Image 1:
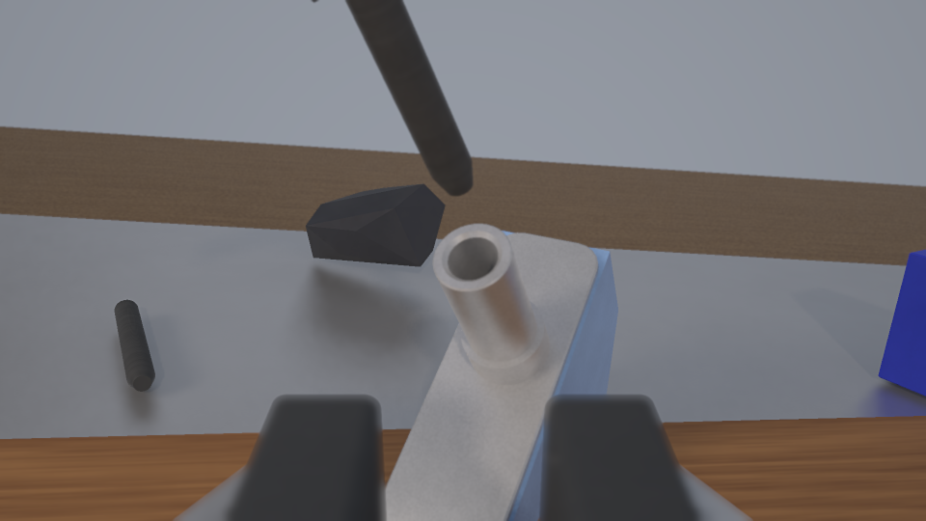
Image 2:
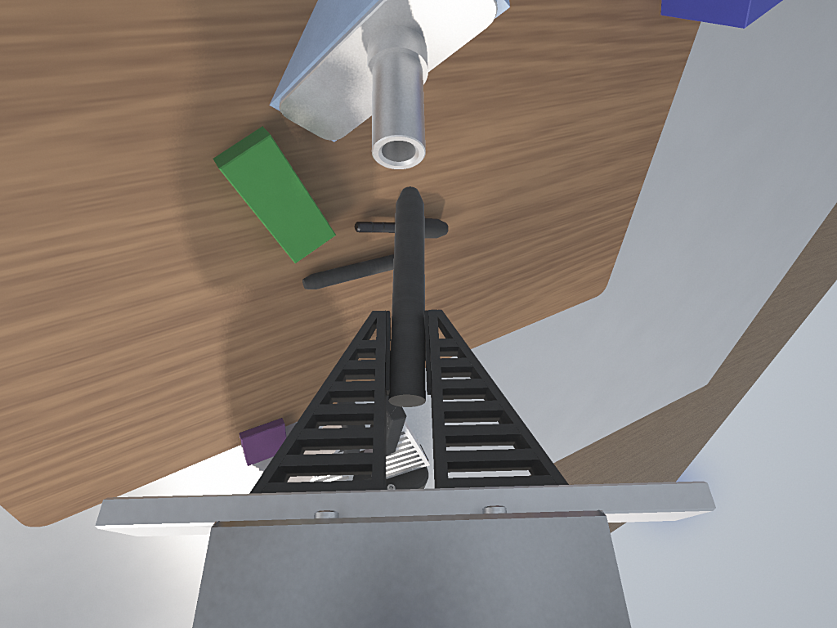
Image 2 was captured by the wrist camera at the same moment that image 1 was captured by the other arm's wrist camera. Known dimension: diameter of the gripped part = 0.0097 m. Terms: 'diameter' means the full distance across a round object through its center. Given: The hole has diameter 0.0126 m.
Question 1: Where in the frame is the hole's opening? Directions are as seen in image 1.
(471, 255)
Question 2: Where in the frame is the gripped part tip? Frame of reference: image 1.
(460, 187)
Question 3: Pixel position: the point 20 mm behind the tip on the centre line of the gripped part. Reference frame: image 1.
(427, 114)
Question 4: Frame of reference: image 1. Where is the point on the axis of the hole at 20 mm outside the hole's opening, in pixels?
(450, 204)
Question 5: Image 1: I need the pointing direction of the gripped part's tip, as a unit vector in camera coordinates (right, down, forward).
[0.34, 0.69, 0.64]
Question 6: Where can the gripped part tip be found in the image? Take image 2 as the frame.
(410, 193)
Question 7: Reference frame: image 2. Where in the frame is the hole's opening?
(398, 153)
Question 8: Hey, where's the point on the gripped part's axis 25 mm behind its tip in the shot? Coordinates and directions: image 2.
(409, 250)
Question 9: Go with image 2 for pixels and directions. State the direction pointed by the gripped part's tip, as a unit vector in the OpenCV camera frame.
[0.00, -0.86, 0.51]
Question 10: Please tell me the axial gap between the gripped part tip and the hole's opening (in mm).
19 mm
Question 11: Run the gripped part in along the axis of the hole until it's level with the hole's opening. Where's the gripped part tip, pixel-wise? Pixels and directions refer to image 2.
(409, 146)
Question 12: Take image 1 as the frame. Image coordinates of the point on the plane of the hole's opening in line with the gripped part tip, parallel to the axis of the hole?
(479, 236)
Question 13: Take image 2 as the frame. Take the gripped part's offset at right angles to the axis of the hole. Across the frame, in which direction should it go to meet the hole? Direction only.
left
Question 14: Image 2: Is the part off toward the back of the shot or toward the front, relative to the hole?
Toward the front
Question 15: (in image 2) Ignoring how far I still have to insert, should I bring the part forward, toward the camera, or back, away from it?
I should bring it back.
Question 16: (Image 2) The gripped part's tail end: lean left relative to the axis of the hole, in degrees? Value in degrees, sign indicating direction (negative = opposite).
2
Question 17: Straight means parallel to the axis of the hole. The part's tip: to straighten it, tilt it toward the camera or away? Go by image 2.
Toward, by 13°.
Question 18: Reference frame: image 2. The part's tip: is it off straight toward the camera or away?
Away, by 13°.
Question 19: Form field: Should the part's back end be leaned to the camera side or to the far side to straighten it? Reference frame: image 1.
The back end should be leaned 13° to the camera side.
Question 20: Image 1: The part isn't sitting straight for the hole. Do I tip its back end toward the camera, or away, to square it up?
Toward
